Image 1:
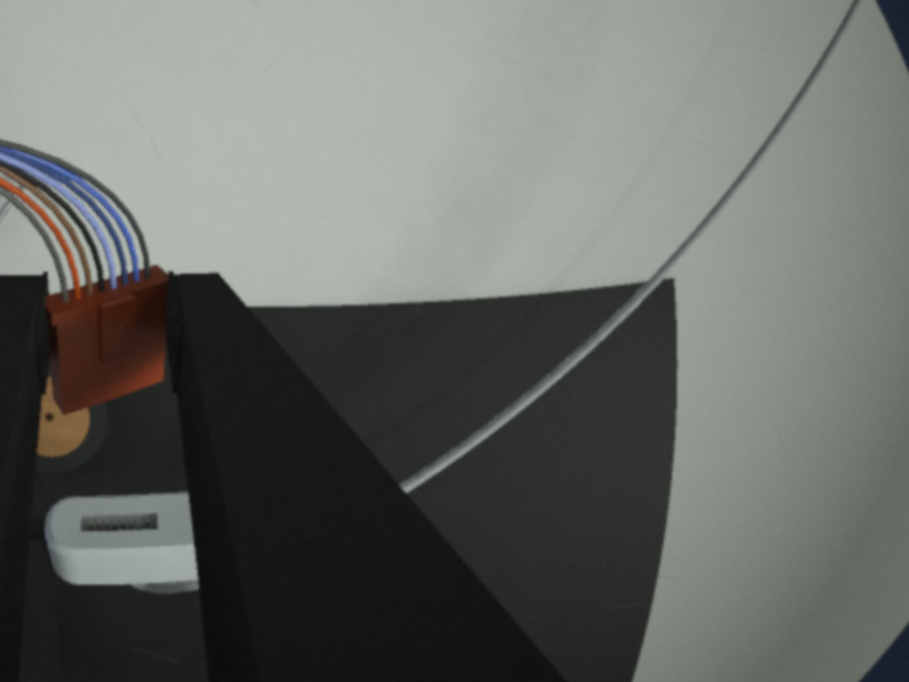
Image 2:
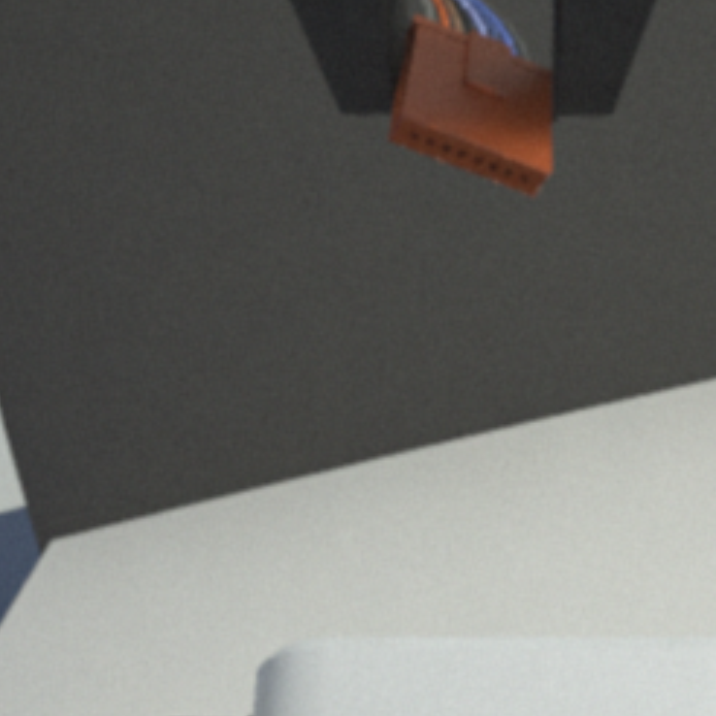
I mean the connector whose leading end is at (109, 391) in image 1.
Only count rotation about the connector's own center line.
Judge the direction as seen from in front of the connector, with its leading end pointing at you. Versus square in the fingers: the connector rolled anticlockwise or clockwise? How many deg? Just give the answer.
27 degrees clockwise

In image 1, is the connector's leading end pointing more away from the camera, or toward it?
Away

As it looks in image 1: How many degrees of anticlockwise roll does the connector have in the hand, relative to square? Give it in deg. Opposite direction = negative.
+27

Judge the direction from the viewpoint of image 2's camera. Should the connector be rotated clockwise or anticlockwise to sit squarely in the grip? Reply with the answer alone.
Anticlockwise

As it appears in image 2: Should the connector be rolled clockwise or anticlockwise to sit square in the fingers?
Anticlockwise
